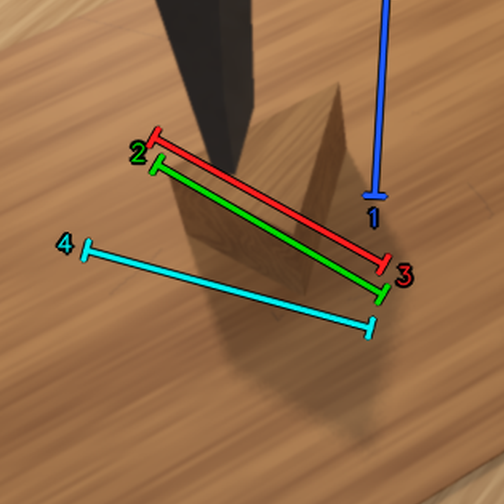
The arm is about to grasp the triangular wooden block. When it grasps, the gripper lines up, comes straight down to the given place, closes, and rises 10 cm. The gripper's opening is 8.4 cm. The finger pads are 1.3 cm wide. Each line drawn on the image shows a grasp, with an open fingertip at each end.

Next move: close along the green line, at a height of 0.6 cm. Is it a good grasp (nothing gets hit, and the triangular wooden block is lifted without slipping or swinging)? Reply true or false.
true
